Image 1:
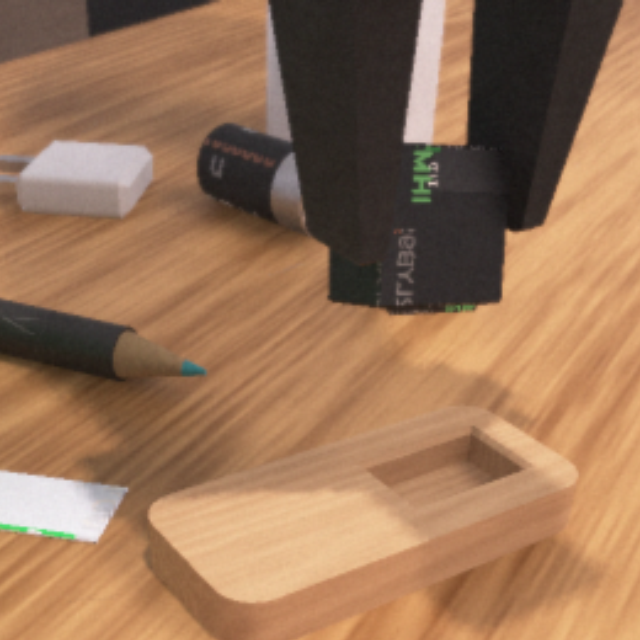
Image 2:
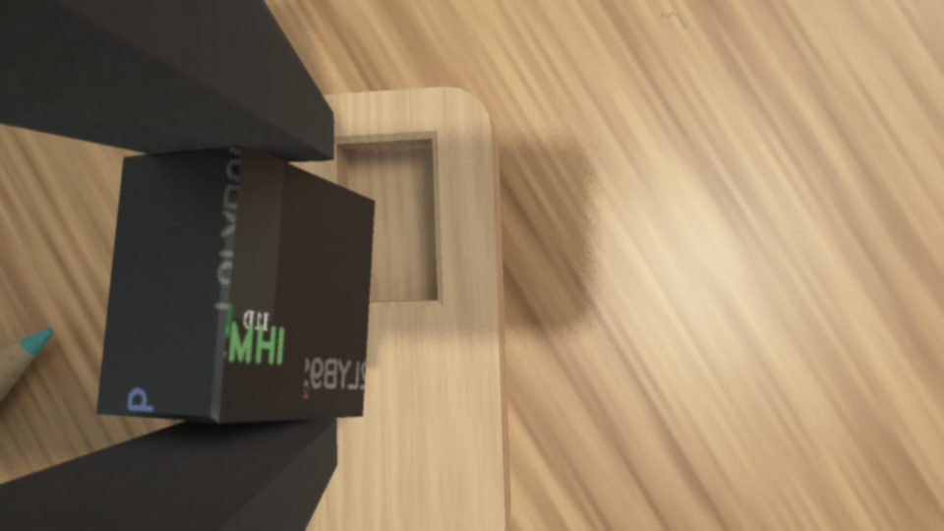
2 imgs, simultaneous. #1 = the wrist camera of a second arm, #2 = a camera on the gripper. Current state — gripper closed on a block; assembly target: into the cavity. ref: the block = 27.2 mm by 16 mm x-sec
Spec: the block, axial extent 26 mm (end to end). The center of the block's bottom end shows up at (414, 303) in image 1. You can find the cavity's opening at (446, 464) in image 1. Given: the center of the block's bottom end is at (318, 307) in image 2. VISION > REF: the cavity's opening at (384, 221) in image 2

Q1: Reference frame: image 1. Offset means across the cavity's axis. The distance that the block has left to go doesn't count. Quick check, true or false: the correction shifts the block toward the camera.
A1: False
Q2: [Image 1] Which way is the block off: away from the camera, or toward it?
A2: toward
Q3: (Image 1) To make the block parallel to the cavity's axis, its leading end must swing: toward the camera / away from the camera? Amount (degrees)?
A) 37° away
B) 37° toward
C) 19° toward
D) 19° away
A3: D
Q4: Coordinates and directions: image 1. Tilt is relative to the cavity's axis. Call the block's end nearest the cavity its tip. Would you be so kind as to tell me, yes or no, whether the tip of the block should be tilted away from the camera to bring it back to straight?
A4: Yes
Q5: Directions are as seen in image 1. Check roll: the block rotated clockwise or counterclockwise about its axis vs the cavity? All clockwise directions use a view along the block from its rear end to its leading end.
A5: Clockwise
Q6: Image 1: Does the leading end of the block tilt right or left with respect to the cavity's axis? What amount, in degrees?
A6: Right, 3°
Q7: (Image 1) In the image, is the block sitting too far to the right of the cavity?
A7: No
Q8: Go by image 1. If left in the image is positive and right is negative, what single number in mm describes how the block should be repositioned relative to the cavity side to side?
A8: -9 mm
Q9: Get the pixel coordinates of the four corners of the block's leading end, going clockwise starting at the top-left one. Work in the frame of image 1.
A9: (332, 302), (444, 298), (496, 304), (380, 308)
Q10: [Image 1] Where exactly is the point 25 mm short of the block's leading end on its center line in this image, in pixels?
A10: (421, 155)
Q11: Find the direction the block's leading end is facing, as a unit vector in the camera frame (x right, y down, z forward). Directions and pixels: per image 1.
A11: [-0.02, 0.95, 0.31]
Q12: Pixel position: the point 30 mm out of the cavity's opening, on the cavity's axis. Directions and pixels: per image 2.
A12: (331, 211)
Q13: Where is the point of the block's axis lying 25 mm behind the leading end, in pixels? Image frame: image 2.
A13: (175, 282)
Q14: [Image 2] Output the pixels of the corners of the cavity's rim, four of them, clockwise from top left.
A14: (334, 143), (430, 137), (436, 301), (339, 303)
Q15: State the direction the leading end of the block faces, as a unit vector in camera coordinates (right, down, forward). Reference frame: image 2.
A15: [0.41, 0.15, 0.90]
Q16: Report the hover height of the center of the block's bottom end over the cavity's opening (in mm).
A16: 38 mm
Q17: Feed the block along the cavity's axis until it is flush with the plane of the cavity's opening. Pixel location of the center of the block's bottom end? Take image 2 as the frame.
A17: (390, 294)
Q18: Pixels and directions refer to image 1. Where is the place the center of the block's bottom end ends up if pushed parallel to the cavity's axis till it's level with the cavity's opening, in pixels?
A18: (397, 482)
